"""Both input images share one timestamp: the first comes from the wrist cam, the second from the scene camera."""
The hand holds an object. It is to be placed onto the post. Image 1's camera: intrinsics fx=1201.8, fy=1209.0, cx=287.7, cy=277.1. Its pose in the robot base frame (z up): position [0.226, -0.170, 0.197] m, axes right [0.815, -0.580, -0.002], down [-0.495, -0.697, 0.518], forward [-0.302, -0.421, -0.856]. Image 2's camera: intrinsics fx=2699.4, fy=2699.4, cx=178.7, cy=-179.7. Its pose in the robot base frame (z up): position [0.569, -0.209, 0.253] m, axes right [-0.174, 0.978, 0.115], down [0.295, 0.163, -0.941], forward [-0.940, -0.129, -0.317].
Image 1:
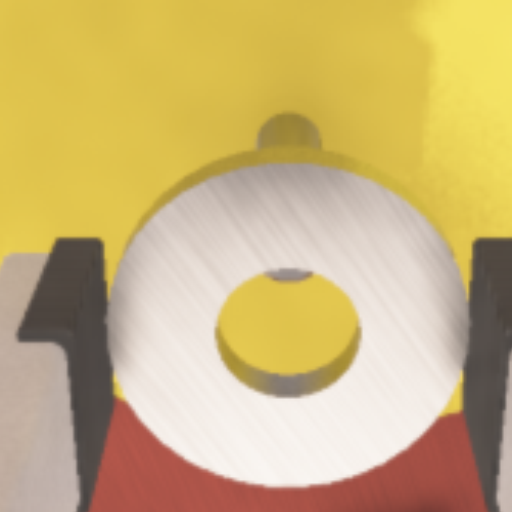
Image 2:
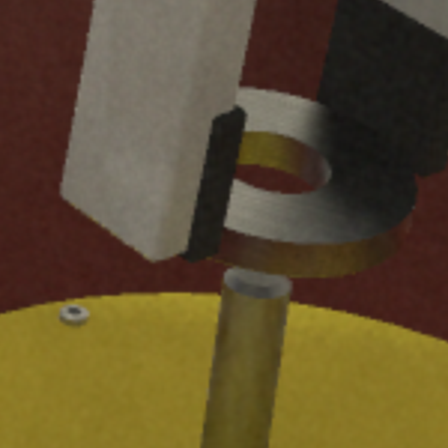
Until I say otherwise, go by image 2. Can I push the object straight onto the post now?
Not yet. Tilt the object's tail end 4° left and 4° away from the camera, pivoting on its leading end. Then push it straight on.
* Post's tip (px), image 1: [288, 255]
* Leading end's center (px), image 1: [288, 312]
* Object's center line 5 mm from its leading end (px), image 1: [288, 330]
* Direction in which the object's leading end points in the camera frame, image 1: [0.00, -0.43, 0.90]
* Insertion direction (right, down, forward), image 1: [0.00, -0.52, 0.86]
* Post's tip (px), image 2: [258, 273]
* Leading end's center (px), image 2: [264, 195]
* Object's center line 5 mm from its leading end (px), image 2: [270, 169]
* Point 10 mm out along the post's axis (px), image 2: [266, 218]
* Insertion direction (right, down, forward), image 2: [-0.12, 0.94, 0.32]
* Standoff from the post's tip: 14 mm
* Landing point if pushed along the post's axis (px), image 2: [254, 270]
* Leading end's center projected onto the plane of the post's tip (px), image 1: [288, 261]
